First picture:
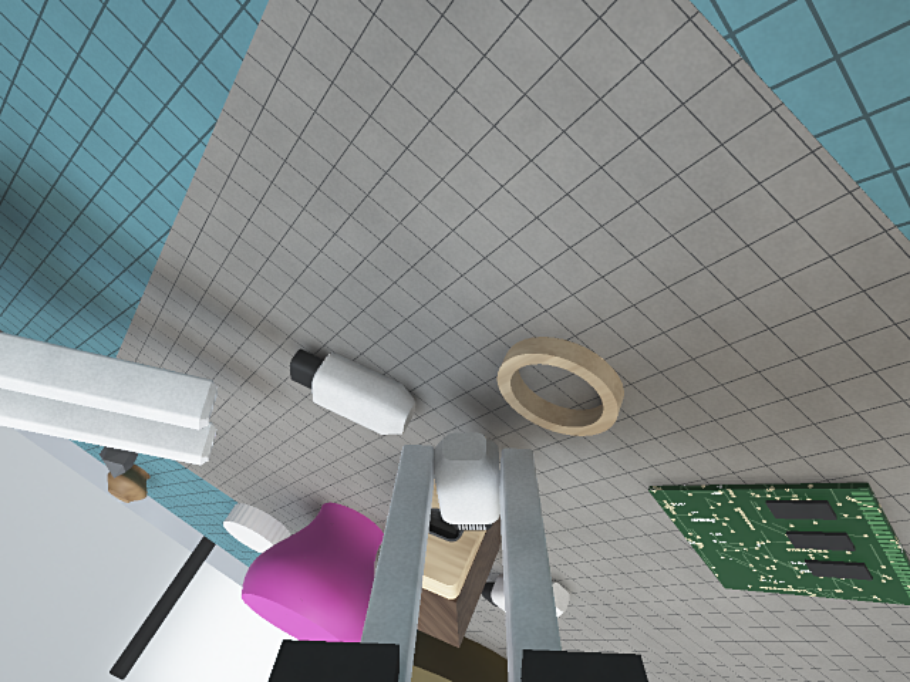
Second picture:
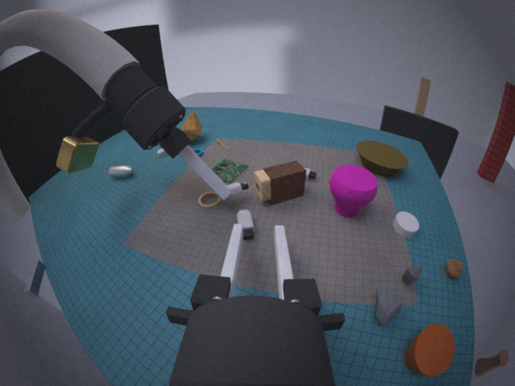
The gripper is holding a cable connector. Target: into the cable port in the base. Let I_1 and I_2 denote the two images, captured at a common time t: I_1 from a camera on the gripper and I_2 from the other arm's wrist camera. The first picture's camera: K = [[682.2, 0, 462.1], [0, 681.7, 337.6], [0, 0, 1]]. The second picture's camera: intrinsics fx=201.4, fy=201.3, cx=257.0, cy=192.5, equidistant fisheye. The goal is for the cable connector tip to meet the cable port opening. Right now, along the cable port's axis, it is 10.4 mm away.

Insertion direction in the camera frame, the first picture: [0.02, 0.64, 0.77]
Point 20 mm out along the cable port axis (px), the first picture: x=440, y=495
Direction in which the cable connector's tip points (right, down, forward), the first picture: [0.06, 0.67, 0.74]

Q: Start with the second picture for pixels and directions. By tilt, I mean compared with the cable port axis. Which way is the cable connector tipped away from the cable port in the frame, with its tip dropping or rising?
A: rising

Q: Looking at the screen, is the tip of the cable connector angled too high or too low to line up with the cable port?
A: Too high
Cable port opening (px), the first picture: x=442, y=524
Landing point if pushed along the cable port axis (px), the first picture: x=472, y=534
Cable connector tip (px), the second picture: x=247, y=185
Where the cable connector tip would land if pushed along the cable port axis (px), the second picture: x=254, y=183
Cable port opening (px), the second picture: x=257, y=187
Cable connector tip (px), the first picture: x=472, y=519

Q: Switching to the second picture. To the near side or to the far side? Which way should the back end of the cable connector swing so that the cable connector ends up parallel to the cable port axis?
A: Far side

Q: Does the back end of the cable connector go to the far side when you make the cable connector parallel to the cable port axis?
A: Yes
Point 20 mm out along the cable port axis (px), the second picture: x=242, y=191
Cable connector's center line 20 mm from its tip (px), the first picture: x=468, y=485

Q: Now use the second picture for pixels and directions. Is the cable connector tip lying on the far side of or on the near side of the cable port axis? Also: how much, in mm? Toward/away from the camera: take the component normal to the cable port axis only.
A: Far side, 8.2 mm
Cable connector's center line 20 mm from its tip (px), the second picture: x=232, y=190

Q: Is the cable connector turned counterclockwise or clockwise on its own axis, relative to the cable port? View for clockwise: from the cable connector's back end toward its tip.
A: Counterclockwise
